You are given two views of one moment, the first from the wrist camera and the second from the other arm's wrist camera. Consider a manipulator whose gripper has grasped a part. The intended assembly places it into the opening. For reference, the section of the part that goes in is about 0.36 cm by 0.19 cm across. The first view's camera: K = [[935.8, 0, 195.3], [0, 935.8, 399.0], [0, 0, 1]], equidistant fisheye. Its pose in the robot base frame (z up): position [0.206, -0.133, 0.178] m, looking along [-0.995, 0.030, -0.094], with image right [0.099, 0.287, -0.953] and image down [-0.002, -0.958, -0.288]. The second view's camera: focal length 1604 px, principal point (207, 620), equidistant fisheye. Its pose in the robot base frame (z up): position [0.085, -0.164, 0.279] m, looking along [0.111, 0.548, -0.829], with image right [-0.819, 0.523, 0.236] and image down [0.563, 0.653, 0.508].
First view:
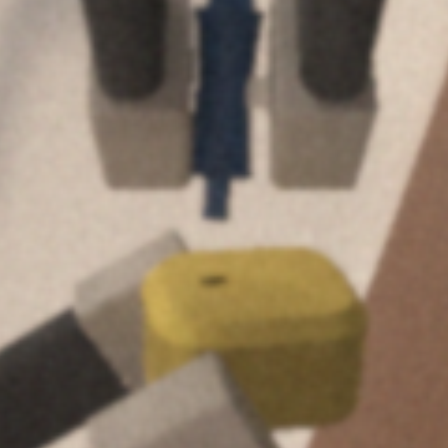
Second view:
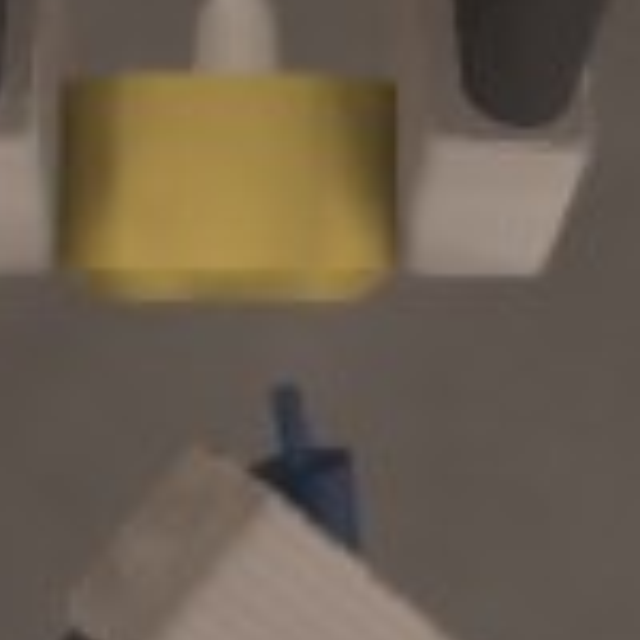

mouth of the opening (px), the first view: (213, 280)
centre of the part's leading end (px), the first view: (215, 220)
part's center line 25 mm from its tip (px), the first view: (228, 31)
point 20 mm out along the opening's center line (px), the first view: (216, 138)
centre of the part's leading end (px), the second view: (284, 388)
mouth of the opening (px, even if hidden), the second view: (236, 295)
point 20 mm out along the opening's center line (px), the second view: (235, 554)
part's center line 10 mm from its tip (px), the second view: (308, 511)
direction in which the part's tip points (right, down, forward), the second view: [-0.21, -0.92, -0.33]
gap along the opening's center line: 7.2 mm
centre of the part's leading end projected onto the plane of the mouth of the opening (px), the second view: (284, 295)
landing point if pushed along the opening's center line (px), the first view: (214, 268)
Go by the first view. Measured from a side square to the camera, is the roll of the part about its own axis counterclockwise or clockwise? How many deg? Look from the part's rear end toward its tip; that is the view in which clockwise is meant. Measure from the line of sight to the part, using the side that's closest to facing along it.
Unclear from this view: somewhere between 25.0° clockwise and 40.0° counterclockwise. I'd look again from closer, or from another side.
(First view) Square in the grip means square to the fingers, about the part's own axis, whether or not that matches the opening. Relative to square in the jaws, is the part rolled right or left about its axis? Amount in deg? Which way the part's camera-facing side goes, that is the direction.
Unclear from this view: probably between 17.0° left and 16.0° right. A closer look or another angle would help.
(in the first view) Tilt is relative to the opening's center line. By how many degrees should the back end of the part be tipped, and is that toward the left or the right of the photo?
3.0°, toward the left.
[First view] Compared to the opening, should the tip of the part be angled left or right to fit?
Right.
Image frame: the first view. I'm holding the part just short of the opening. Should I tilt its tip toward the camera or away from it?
Away from the camera.
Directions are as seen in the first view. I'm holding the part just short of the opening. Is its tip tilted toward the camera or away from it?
Toward the camera.
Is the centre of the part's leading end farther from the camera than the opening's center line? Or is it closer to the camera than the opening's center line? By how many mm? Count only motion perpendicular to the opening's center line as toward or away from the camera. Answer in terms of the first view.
farther, 3.7 mm
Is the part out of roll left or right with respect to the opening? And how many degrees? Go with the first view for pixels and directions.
Hard to tell from this view: probably between 23.0° left and 9.0° right. A closer look or another angle would help.
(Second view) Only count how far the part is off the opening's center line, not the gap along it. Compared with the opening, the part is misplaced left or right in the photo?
Right
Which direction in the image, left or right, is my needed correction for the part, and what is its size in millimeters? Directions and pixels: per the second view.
Left, 3.7 mm
